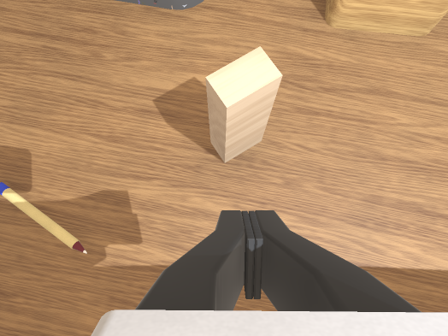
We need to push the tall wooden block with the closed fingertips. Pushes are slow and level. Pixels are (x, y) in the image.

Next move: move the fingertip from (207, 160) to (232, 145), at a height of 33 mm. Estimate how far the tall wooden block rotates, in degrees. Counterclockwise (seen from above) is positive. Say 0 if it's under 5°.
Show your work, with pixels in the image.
In the image, it goes mostly right.
The center of mass is at (239, 115). Projected to the push's height, it's at (237, 128).
The push's line passes below the center of mass.
Pushing right, below the center of mass, turns it counterclockwise.
Answer: 22
